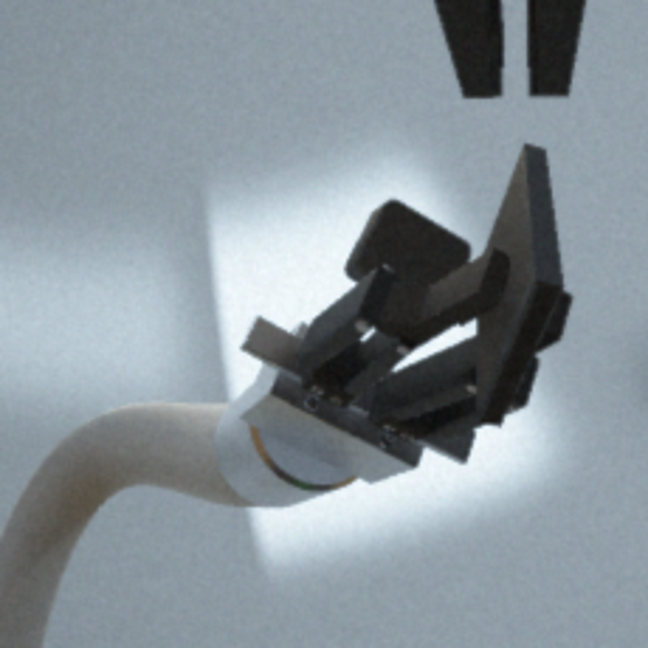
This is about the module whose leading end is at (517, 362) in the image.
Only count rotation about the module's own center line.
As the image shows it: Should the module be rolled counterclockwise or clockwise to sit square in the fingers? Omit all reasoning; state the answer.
Clockwise
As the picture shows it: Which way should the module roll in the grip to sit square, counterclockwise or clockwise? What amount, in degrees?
19° clockwise
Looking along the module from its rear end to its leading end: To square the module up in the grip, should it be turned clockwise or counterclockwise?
Counterclockwise
